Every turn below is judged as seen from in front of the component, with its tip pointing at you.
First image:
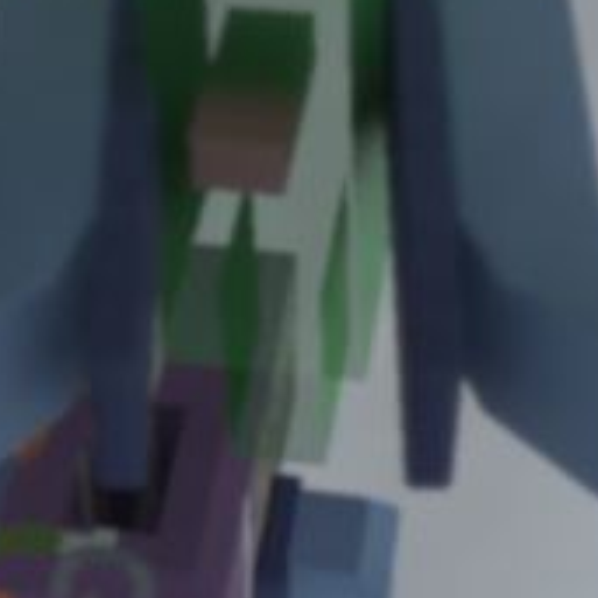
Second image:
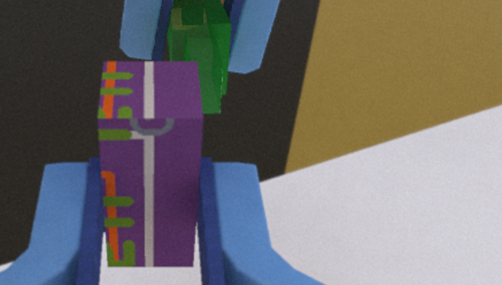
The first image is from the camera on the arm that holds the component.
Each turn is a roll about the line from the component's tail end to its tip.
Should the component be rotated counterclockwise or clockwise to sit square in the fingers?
clockwise
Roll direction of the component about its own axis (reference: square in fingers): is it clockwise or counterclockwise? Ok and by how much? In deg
10° counterclockwise
